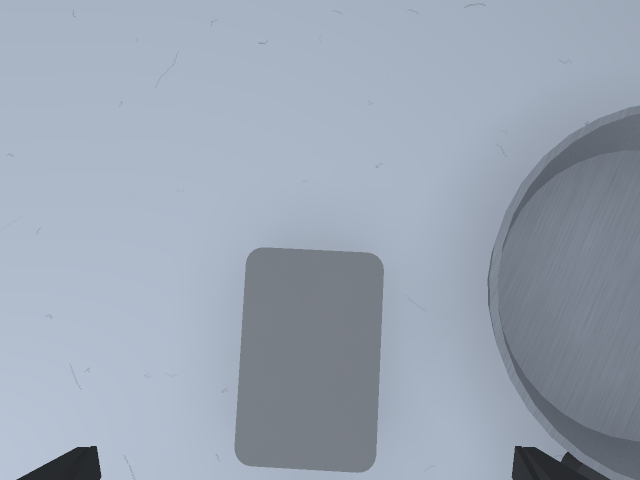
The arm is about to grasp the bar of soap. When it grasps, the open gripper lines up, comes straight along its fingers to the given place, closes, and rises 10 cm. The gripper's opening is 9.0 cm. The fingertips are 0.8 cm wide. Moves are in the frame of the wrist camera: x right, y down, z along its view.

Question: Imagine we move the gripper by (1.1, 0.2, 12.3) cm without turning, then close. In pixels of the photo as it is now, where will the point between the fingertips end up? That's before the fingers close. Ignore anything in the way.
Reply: (335, 348)

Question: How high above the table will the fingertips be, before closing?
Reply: 1.1 cm

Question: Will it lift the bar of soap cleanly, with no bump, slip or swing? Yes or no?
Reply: Yes
